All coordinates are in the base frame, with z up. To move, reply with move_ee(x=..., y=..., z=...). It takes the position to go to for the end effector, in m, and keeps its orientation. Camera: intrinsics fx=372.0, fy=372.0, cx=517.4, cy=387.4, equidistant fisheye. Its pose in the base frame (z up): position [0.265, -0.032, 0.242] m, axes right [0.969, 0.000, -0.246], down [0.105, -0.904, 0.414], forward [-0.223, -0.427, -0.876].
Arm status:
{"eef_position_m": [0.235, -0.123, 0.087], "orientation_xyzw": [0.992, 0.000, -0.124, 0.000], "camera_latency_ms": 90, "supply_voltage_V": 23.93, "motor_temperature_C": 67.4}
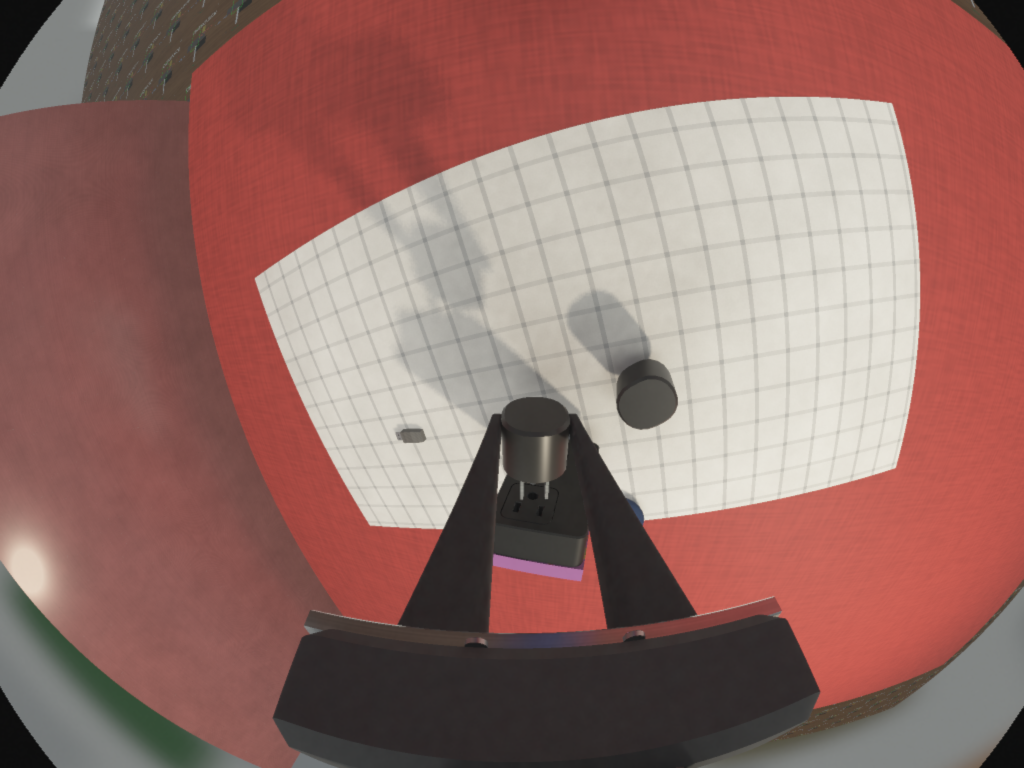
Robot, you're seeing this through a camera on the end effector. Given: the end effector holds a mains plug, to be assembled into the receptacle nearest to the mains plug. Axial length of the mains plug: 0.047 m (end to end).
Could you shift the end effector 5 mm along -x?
move_ee(x=0.230, y=-0.123, z=0.087)
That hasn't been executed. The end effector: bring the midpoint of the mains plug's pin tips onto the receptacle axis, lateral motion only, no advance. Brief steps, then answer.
Now at [0.235, -0.123, 0.087]
Move by [-0.001, 0.000, 0.000]
x: 0.235 - 0.001 = 0.234
y: -0.123 + 0.000 = -0.123
z: 0.087 + 0.000 = 0.087
=> move_ee(x=0.234, y=-0.123, z=0.087)
